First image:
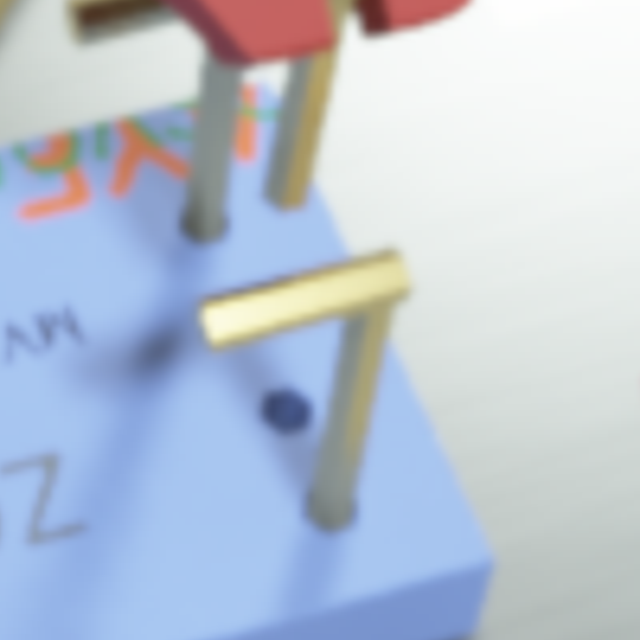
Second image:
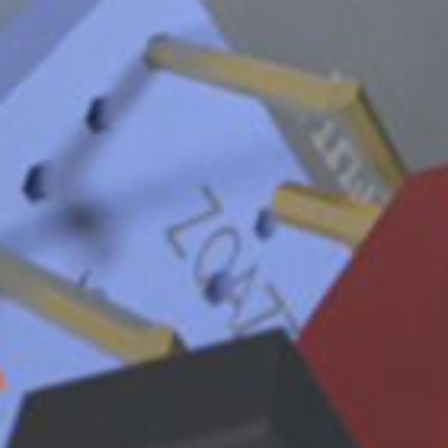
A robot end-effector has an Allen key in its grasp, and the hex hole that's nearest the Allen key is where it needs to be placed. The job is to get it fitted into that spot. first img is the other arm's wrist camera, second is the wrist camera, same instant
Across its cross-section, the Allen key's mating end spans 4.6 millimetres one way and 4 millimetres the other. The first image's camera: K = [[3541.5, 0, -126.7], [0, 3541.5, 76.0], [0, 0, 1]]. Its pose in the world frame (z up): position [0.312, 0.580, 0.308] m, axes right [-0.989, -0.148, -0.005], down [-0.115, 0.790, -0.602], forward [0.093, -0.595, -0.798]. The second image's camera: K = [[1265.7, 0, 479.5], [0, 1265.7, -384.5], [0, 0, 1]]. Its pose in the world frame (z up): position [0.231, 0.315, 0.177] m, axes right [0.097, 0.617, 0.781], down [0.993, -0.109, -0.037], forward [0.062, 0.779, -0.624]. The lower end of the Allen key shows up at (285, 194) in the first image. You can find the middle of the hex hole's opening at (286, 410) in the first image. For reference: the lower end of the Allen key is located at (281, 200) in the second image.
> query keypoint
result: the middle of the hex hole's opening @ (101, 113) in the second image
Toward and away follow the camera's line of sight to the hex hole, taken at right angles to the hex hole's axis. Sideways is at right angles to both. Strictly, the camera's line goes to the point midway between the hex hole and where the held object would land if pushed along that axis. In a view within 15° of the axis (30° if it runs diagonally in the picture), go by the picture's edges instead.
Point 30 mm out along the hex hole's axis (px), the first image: (318, 223)
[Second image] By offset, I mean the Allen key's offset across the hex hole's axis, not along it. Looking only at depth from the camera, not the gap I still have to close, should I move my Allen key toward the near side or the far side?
Toward the near side.
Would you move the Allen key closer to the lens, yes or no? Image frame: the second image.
Yes
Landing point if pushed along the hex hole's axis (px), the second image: (106, 135)
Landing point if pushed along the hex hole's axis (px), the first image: (252, 408)
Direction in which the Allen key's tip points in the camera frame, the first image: [-0.03, 0.60, 0.80]
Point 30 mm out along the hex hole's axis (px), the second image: (254, 167)
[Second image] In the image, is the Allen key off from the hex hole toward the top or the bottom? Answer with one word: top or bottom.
bottom
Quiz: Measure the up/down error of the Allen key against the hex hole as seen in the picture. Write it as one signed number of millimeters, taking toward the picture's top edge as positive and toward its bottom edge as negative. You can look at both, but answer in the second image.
-2.3 mm
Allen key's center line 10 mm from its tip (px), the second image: (343, 219)
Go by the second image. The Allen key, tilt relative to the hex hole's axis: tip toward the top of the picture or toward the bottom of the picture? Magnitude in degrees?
Down, 2 deg
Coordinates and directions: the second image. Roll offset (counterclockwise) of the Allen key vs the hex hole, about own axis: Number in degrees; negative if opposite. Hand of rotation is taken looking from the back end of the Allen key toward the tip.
-1
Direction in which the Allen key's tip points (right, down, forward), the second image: [-0.78, 0.07, 0.63]
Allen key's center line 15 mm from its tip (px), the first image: (308, 86)
